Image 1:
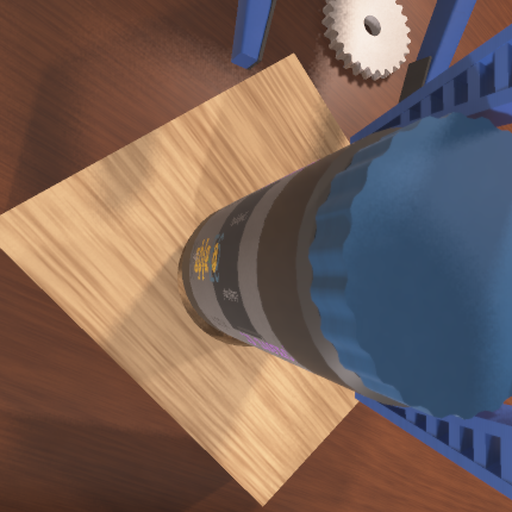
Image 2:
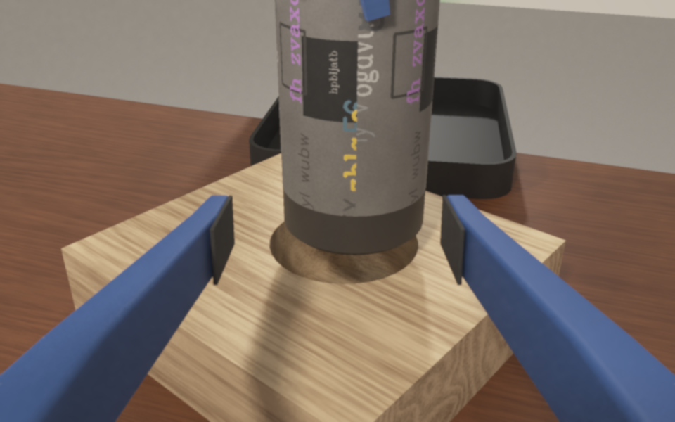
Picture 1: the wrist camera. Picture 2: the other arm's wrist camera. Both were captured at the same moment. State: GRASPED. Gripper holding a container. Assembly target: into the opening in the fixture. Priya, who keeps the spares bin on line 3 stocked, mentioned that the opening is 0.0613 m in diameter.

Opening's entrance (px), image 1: (253, 276)
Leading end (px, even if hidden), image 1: (253, 270)
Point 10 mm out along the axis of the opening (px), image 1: (260, 276)
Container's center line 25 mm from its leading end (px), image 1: (274, 269)
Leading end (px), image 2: (353, 220)
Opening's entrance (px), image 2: (343, 241)
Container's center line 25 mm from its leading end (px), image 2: (354, 163)
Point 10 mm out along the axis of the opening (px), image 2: (343, 220)
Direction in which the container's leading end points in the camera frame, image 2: [0.00, 0.88, 0.48]
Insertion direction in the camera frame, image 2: [0.00, 0.88, 0.48]
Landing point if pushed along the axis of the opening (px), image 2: (353, 243)
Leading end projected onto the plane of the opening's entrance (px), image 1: (245, 270)
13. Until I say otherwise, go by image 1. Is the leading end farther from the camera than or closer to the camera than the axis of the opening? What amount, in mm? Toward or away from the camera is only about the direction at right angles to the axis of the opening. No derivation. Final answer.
3 mm closer
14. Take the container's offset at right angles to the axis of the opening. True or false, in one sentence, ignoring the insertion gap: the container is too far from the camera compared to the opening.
False, it is not too far from the camera.
